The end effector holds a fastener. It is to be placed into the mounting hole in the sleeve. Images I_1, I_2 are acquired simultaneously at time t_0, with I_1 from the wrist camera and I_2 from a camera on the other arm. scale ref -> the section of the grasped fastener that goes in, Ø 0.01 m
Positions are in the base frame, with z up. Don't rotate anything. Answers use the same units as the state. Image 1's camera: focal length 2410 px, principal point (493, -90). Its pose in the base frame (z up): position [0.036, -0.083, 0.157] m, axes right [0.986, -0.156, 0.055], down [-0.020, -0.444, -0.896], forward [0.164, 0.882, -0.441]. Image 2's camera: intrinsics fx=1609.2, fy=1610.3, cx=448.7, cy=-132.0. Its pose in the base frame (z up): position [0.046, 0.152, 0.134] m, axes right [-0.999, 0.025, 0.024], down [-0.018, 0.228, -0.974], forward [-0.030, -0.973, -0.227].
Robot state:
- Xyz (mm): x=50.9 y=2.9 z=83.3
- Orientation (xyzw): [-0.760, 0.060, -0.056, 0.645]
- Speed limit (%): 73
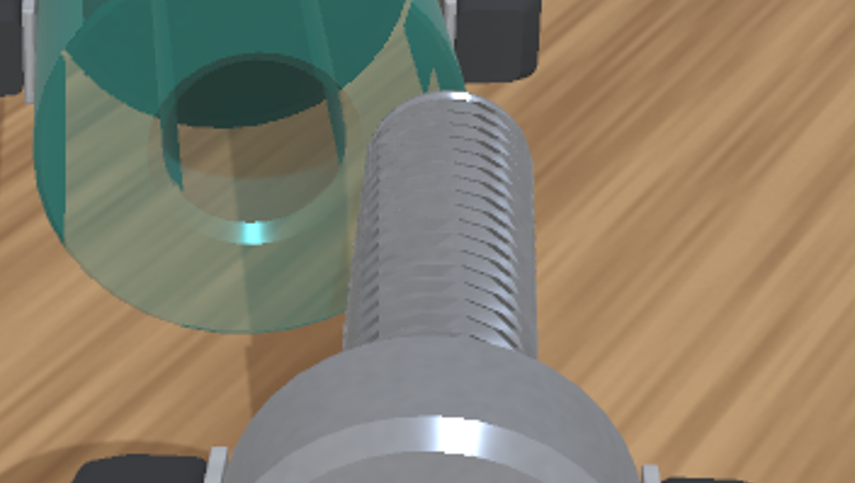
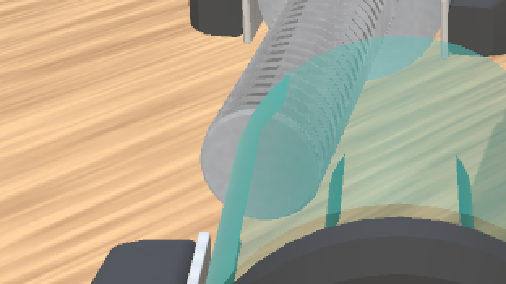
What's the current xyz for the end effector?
x=50.9 y=2.9 z=83.3
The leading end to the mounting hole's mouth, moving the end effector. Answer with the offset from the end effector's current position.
x=-11.0 y=2.9 z=-0.5
